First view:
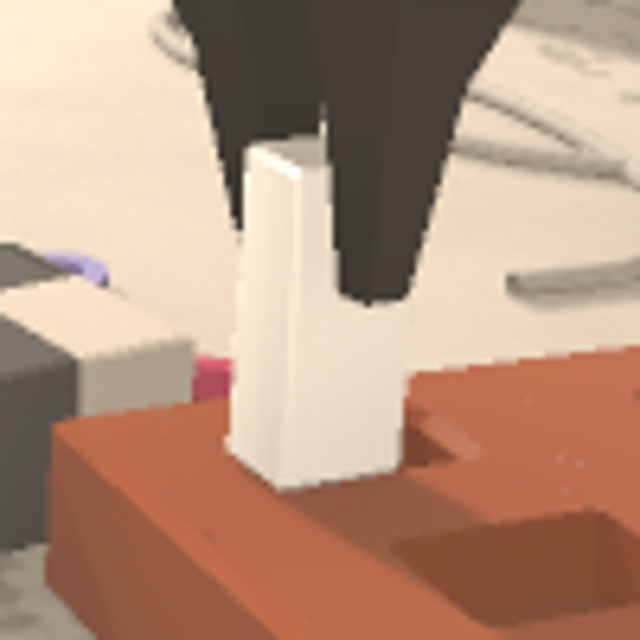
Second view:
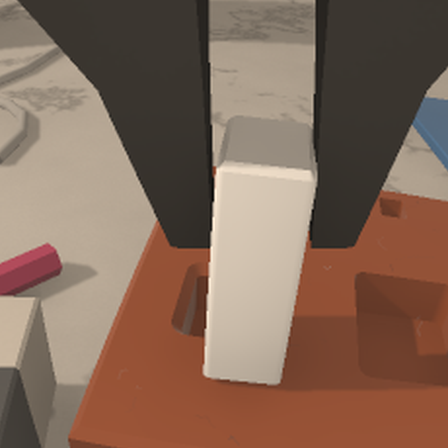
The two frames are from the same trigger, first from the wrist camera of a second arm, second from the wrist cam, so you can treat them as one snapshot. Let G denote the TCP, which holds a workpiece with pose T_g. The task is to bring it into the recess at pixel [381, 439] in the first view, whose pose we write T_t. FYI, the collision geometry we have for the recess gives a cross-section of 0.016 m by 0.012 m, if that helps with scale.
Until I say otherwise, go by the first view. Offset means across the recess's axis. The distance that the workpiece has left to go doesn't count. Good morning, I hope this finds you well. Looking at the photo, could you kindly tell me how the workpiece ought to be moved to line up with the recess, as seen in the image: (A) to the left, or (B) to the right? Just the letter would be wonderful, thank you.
B
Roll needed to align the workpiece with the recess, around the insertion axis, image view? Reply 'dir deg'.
cw 3
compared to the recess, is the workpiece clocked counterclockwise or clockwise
counterclockwise
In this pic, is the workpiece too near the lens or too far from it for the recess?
Too near
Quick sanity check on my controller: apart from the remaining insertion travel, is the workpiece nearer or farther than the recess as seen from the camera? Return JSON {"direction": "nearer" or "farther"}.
{"direction": "nearer"}
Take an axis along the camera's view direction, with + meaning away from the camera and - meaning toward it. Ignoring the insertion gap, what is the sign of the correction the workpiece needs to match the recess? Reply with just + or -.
+
